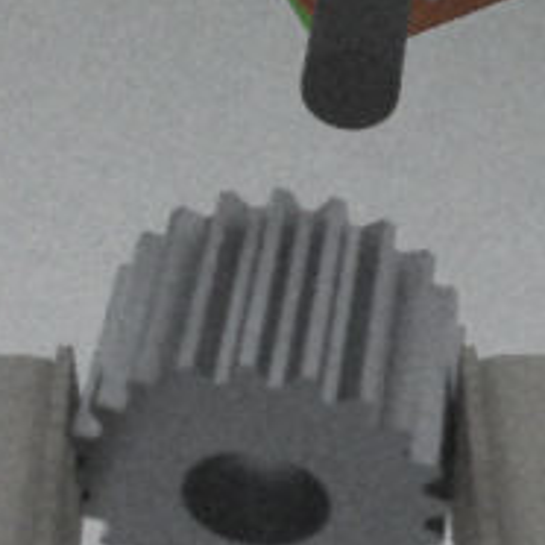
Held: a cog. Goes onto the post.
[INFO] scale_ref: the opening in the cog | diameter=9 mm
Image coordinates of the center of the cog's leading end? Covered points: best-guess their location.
[287, 328]
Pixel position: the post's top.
[349, 90]
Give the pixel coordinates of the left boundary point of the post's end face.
[300, 82]
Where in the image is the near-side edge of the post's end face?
[356, 48]
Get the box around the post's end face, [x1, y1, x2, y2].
[300, 48, 399, 130]
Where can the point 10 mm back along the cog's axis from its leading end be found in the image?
[266, 443]
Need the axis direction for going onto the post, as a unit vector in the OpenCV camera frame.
[0.13, -0.80, 0.59]
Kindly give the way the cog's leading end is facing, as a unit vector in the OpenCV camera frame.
[0.14, -0.78, 0.60]
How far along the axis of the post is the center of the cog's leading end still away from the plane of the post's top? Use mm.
24.2 mm
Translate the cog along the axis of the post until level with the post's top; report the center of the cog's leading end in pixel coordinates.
[328, 91]
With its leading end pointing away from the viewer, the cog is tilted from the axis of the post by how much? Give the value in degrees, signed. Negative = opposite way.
1
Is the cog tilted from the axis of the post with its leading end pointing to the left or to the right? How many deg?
Right, 1°
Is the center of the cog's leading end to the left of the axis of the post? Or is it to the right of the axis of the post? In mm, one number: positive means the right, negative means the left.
-1.6
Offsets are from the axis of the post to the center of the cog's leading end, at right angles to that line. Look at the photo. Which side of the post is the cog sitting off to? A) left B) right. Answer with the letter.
A
